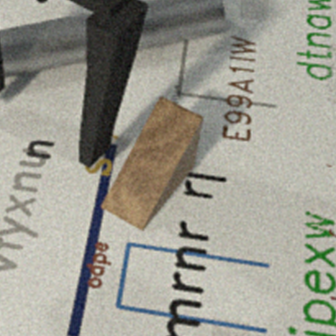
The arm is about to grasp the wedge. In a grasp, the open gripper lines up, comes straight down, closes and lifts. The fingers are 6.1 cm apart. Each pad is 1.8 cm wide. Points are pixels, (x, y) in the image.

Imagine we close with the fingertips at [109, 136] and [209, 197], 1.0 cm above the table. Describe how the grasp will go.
It's held firmly, and lifts cleanly.
